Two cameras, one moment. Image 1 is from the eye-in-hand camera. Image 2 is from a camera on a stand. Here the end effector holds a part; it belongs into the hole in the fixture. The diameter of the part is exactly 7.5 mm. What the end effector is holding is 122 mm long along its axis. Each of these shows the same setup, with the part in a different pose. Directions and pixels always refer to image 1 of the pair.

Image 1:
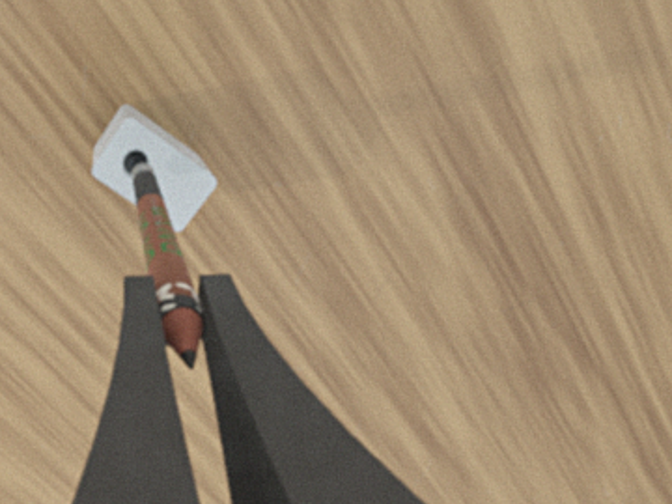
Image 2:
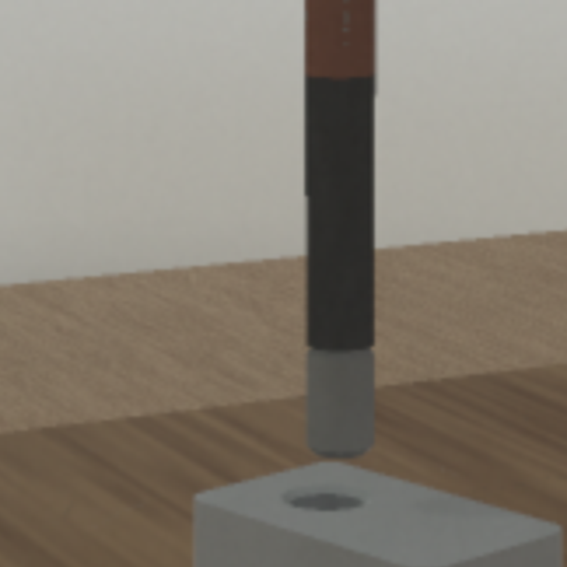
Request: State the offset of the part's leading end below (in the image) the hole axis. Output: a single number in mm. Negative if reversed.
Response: 2.2

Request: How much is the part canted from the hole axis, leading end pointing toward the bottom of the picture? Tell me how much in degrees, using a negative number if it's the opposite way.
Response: 0.9

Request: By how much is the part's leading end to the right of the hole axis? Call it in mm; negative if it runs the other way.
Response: 2.0

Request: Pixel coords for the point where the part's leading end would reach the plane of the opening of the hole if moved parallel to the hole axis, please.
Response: (141, 170)

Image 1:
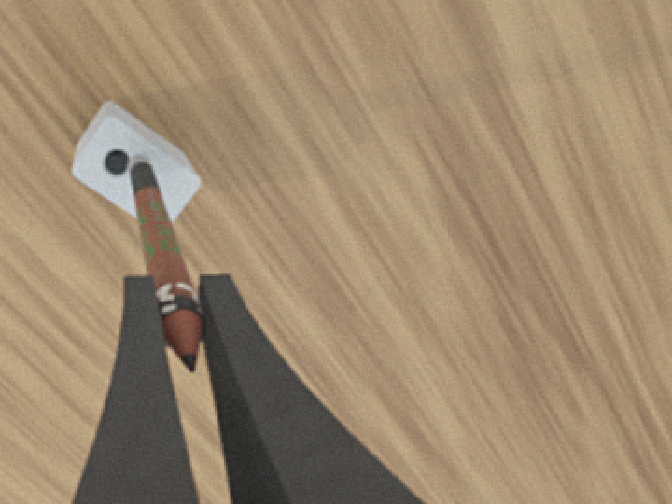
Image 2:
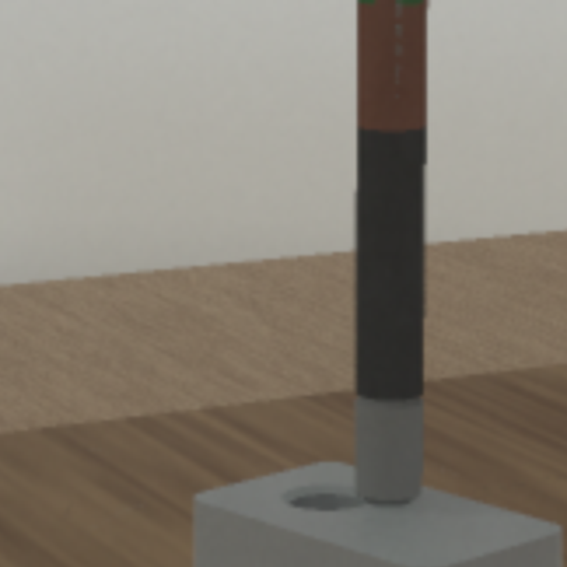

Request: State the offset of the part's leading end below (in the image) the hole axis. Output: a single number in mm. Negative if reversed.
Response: 0.7

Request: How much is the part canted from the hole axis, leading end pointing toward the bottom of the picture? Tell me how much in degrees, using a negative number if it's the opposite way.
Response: 0.0

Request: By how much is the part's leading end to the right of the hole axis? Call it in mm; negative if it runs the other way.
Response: 7.1

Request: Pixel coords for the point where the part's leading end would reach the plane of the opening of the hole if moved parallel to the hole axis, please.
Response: (139, 164)
